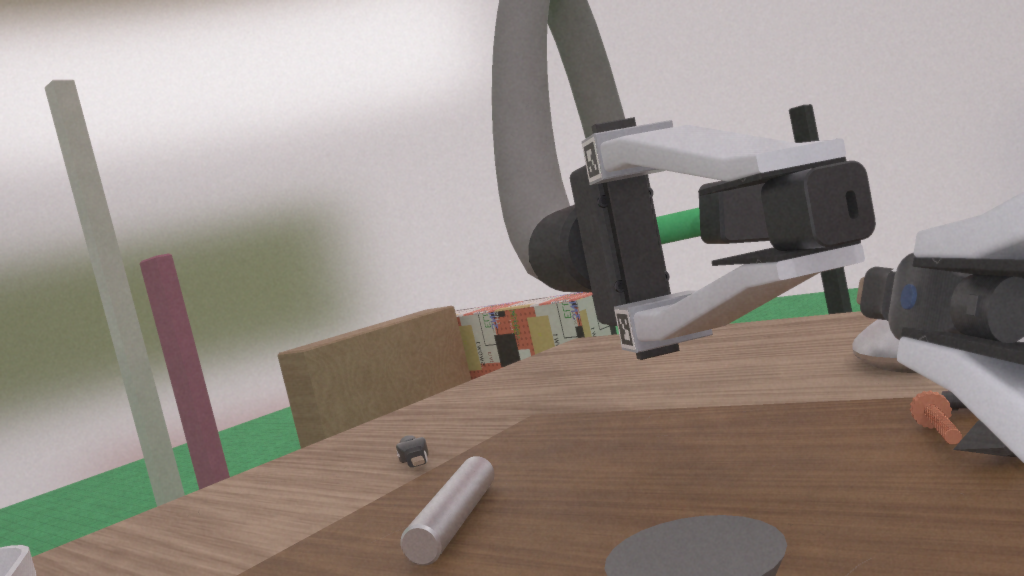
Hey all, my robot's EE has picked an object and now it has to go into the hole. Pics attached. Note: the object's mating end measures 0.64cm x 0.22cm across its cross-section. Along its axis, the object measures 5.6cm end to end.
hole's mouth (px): (852, 204)
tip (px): (862, 291)
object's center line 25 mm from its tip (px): (915, 297)
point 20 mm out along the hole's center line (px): (912, 194)
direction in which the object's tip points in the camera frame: [0.03, -0.06, 1.00]
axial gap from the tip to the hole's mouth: 6 mm
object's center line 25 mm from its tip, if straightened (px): (944, 291)
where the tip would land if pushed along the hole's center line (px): (847, 290)
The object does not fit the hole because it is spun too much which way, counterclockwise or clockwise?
clockwise
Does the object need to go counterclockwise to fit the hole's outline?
Yes
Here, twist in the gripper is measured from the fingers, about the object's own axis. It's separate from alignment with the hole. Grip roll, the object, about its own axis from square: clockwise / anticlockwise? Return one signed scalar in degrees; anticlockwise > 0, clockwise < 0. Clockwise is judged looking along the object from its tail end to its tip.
0.0
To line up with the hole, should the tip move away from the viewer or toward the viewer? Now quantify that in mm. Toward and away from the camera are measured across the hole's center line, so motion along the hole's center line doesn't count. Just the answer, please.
3 mm away
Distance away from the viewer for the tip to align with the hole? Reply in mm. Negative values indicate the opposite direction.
3
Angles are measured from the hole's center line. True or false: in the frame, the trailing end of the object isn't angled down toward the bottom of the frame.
False
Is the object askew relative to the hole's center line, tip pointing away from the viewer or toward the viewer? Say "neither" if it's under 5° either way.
away
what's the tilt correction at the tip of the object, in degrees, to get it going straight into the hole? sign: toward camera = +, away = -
+13.5°
